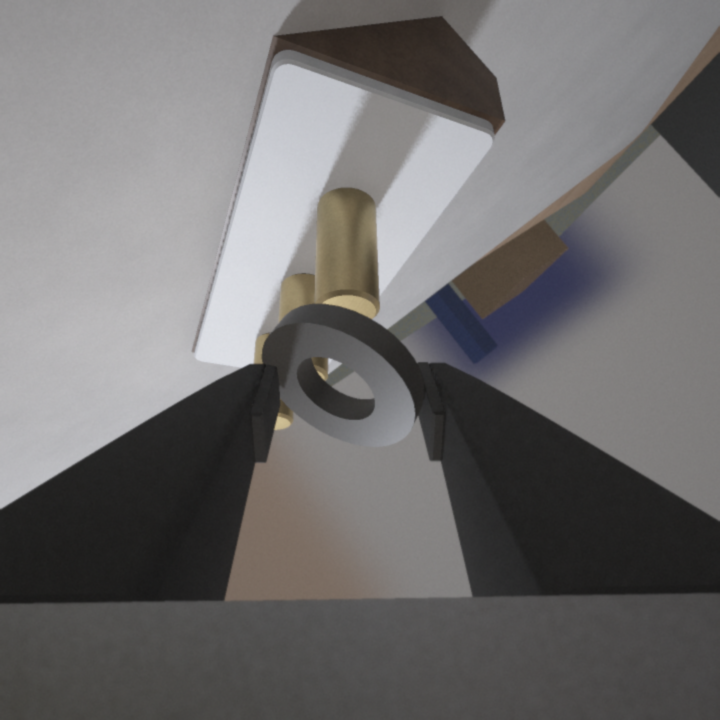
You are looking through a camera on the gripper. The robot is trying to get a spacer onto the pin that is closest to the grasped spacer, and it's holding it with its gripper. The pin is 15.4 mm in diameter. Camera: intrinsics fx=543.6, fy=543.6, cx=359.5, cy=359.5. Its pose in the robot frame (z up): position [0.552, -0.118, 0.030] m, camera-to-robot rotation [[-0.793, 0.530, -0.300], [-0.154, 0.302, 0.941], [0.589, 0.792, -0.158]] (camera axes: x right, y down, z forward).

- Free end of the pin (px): [347, 311]
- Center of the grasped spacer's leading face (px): [348, 369]
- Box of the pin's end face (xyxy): [318, 295, 375, 326]
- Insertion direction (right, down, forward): [-0.02, -0.88, 0.47]
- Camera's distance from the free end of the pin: 12.7 cm
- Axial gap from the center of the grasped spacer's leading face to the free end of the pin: 18 mm
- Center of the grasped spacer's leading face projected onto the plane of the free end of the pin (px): [348, 297]
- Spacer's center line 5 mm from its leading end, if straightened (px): [348, 390]
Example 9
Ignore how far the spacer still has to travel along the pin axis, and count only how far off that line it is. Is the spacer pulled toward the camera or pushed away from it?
pulled
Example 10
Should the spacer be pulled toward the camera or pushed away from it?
pushed
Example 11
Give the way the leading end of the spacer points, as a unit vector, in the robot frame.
[-0.87, 0.32, -0.37]
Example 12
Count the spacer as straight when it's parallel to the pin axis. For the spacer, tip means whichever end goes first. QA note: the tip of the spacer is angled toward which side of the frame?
Right
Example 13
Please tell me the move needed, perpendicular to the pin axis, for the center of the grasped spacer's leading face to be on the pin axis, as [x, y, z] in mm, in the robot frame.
[0.2, 5.7, 1.1]
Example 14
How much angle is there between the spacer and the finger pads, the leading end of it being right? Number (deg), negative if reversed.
+26
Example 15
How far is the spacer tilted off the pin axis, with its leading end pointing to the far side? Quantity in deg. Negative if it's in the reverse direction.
+15
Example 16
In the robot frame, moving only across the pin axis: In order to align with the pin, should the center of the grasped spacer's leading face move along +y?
Yes
